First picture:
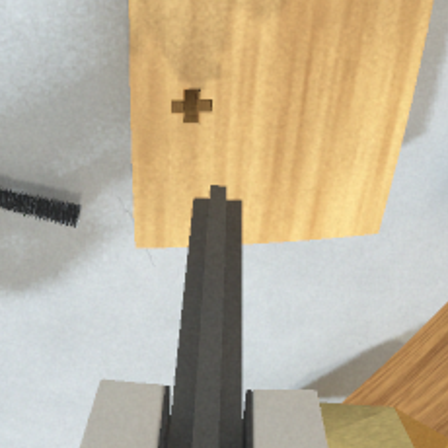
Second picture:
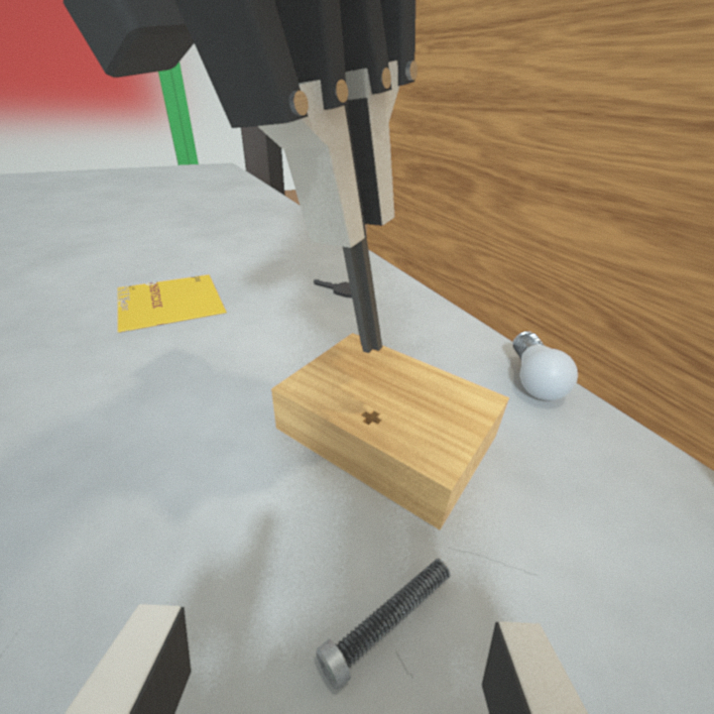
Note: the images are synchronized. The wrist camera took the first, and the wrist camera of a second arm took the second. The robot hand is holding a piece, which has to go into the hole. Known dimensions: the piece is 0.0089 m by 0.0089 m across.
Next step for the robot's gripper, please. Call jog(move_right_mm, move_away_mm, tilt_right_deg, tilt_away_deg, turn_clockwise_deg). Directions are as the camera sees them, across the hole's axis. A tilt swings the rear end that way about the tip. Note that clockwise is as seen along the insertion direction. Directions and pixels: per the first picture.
jog(-2.1, 3.2, 7, 9, 0)
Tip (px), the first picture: (217, 205)
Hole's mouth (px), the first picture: (191, 106)
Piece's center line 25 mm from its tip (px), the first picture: (212, 297)
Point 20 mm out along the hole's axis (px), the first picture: (199, 161)
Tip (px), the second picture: (371, 346)
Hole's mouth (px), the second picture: (371, 417)
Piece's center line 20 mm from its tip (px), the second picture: (364, 304)
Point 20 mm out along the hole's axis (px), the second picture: (374, 383)
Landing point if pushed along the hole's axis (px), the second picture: (367, 412)
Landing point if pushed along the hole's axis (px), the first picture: (199, 94)
